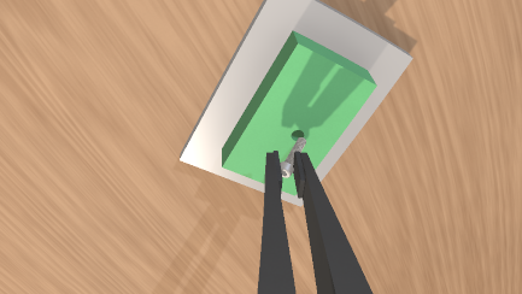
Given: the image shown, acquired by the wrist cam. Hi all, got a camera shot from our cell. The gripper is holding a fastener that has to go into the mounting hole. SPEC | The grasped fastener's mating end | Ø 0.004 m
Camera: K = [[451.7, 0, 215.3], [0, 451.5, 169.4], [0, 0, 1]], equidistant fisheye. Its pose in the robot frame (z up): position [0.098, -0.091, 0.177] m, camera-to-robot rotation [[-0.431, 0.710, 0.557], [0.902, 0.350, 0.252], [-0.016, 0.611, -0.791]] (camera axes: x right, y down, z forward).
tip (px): x=302, y=140
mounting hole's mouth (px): x=297, y=135
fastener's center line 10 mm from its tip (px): x=292, y=157
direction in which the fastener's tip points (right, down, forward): [0.50, -0.72, 0.47]
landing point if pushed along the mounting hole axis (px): x=302, y=138
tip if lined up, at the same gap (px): x=298, y=137
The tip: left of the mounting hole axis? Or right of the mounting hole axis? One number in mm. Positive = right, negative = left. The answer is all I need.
+1.5
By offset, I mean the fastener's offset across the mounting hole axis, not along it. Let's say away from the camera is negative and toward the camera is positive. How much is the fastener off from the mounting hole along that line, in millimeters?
-2.1 mm
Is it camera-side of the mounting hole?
No.
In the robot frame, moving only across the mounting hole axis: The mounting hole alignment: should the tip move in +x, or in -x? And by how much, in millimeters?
0.5 mm -x
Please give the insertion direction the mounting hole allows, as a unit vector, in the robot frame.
[0.00, 0.00, -1.00]
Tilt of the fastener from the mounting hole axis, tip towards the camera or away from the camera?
towards
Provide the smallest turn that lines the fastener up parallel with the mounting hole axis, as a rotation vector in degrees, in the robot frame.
[-20, -28, 0]
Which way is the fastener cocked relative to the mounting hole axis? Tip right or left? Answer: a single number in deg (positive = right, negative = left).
+33.6
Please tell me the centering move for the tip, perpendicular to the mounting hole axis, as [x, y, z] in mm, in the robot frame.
[-0.5, -2.5, 0.0]
